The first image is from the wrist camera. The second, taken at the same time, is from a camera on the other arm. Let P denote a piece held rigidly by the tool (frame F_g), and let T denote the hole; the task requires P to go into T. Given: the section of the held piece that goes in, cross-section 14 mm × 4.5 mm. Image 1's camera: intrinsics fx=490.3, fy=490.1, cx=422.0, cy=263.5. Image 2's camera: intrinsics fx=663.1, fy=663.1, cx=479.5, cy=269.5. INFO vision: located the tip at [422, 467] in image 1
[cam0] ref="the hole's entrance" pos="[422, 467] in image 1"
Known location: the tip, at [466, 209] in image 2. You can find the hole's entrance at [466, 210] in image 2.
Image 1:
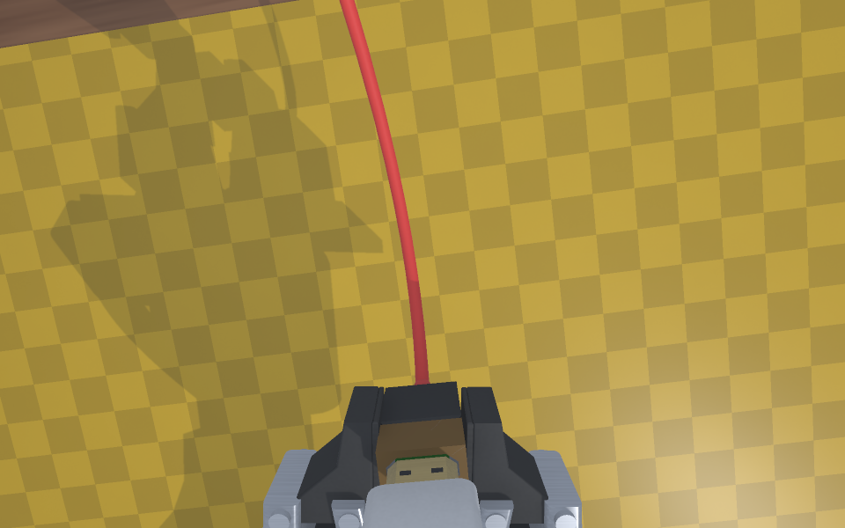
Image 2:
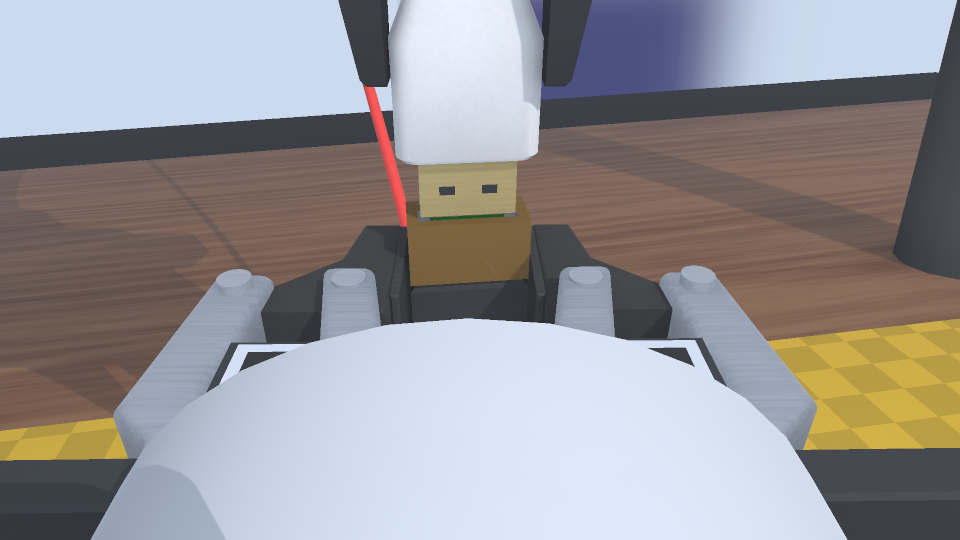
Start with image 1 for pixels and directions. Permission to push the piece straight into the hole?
Yes. It's lined up and straight, so push it straight in.
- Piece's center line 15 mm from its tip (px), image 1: [422, 523]
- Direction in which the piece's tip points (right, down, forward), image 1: [0.00, -0.24, 0.97]
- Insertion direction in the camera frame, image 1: [0.00, -0.24, 0.97]
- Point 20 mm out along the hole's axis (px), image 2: [466, 77]
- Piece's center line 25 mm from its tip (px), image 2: [465, 37]
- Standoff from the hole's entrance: 0.0 cm
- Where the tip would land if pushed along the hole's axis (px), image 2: [466, 210]
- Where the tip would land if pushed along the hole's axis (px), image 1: [422, 467]

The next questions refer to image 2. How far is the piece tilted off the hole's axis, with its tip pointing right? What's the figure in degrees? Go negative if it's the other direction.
0.0
